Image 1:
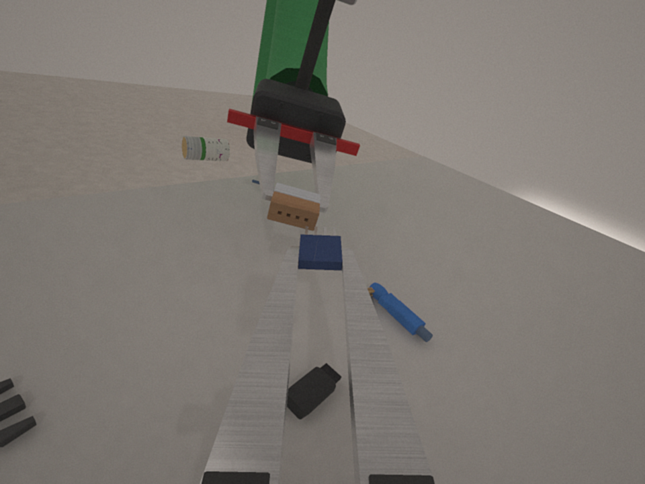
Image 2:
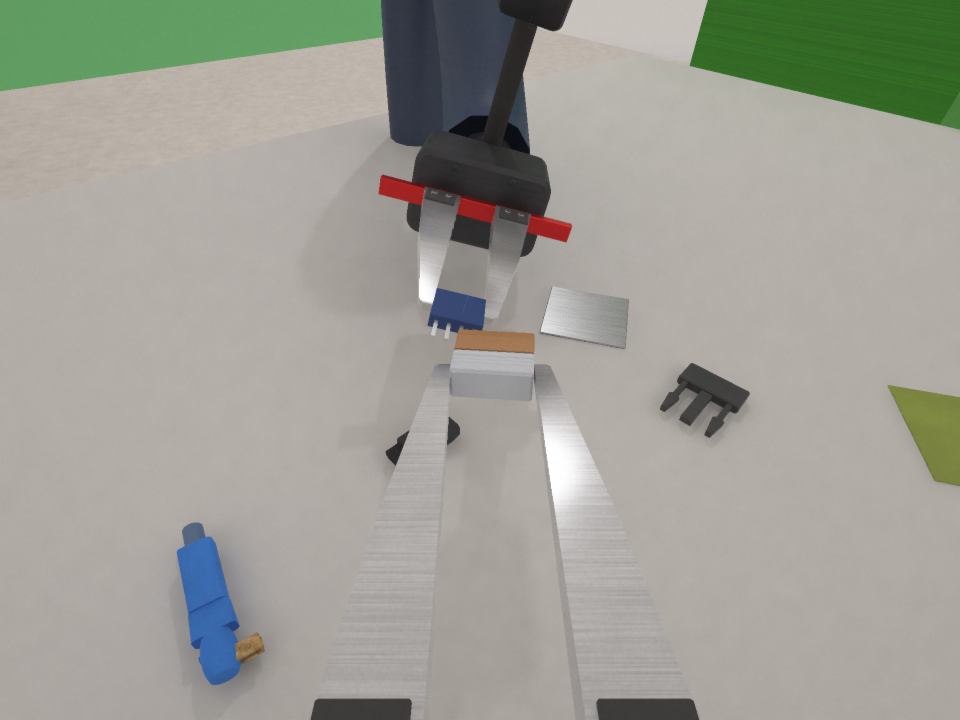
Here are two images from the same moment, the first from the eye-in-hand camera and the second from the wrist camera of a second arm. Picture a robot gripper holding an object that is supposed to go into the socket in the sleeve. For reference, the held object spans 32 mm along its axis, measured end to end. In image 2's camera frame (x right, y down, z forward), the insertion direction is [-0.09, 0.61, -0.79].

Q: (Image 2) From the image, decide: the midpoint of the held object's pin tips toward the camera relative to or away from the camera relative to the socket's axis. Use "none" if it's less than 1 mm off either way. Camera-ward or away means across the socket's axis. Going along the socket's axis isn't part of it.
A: Away

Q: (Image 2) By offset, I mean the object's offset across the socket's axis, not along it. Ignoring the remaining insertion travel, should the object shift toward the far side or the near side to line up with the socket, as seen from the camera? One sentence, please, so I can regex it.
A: It should shift toward the near side.
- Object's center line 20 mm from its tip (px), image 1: (320, 250)
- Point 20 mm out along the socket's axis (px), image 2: (499, 315)

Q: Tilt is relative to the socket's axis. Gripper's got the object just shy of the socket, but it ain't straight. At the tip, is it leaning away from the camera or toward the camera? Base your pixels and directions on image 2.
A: Toward
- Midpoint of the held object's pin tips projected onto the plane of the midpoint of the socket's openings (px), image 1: (320, 225)

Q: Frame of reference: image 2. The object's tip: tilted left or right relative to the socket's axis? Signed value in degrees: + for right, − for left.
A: +2

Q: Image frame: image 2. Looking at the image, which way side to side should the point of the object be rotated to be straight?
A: Left
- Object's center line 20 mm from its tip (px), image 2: (457, 314)
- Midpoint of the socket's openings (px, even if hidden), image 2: (495, 344)

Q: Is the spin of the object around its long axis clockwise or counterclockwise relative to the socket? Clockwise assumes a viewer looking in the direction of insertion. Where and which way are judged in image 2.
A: Counterclockwise
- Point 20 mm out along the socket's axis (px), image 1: (289, 237)
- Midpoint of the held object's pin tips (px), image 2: (452, 341)
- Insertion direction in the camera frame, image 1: [0.03, -0.58, 0.82]

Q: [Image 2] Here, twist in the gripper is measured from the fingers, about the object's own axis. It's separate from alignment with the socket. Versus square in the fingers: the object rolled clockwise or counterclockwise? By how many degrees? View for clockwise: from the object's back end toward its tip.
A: 0°
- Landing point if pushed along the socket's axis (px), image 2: (451, 344)
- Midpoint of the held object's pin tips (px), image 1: (320, 227)
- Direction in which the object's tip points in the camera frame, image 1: [0.00, -0.60, 0.80]
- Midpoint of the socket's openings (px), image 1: (292, 216)
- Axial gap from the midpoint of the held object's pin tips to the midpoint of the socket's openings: 1.9 mm
